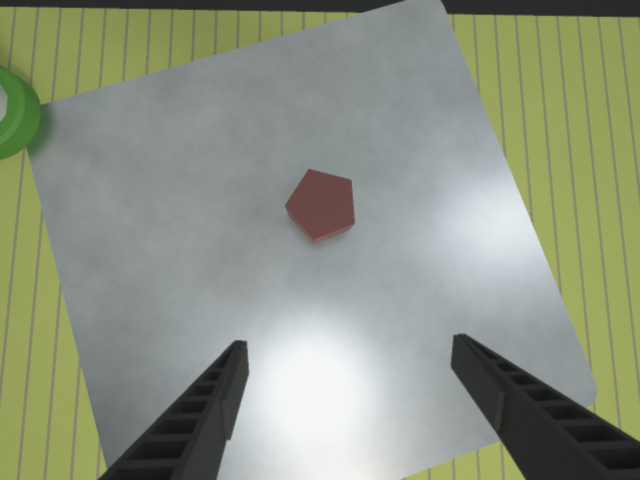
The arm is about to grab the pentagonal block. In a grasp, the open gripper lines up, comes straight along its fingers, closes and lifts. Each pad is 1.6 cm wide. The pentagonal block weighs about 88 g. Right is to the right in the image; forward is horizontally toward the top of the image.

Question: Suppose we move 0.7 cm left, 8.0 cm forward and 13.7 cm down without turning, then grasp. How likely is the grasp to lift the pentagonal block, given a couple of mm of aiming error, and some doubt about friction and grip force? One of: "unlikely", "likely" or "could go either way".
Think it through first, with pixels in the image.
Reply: Open fingertips: (273, 221) and (371, 219)
Their height above the table: 2.7 cm
Way in: clear.
The fingers overlap it by 1.9 cm from their tips.
Width at the pads: 5.4 cm
Once gripped, the pads press on it about 20° from head-on.
Weight: about 88 g
Center of mass: (321, 208)
The pads can hold that.
Answer: likely

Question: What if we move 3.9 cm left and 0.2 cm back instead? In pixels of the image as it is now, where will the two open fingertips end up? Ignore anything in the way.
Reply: (153, 363) and (359, 357)

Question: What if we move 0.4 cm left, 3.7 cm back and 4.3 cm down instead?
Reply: (254, 407) and (412, 401)

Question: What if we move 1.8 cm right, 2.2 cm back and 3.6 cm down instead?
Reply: (296, 383) and (457, 377)

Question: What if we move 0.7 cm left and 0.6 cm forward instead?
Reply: (231, 342) and (433, 336)
